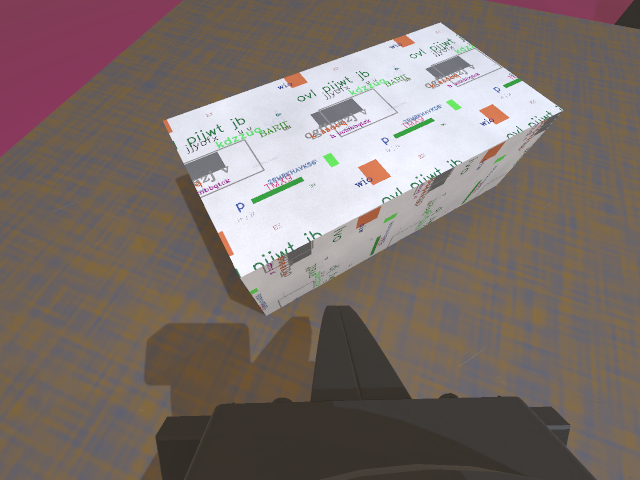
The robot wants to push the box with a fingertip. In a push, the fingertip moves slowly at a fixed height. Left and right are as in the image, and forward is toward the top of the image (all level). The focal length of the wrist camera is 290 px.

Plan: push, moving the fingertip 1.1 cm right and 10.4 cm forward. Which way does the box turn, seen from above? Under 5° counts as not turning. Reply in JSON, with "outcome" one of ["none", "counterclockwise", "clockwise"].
{"outcome": "clockwise"}

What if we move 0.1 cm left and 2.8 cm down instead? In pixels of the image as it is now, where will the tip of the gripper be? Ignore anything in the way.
(331, 327)

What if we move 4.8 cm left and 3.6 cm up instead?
(204, 291)
